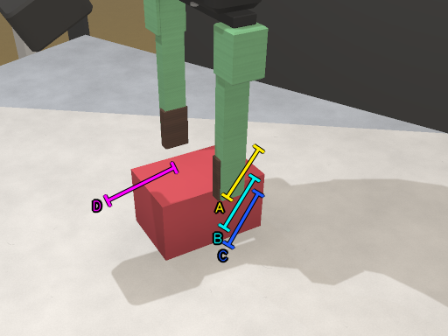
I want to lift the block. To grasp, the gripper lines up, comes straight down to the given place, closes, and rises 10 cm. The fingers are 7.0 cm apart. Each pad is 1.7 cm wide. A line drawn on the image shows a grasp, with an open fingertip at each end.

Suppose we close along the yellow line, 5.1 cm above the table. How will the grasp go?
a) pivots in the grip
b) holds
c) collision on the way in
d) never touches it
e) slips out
d
